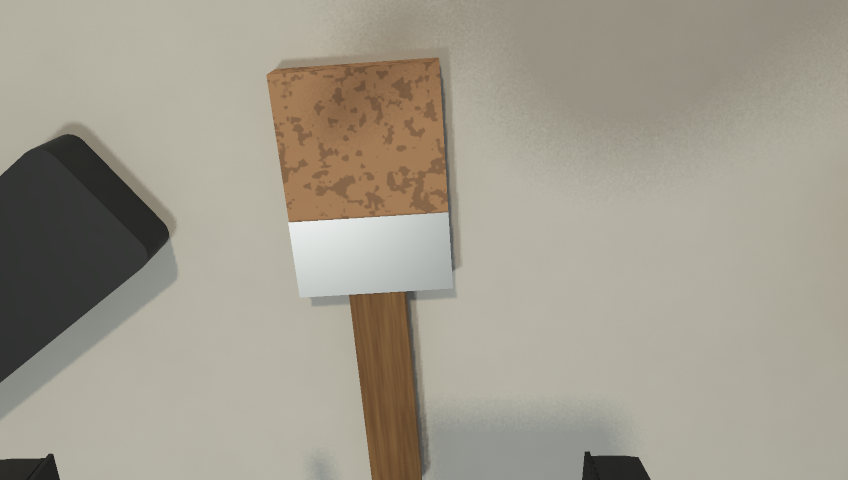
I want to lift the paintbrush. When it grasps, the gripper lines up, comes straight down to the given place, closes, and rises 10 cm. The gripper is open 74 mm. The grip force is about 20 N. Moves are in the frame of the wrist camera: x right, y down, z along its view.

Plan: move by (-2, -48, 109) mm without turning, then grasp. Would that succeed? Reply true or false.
false

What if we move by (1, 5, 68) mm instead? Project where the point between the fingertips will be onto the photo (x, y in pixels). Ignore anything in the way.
(367, 400)

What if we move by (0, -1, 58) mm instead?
(359, 381)
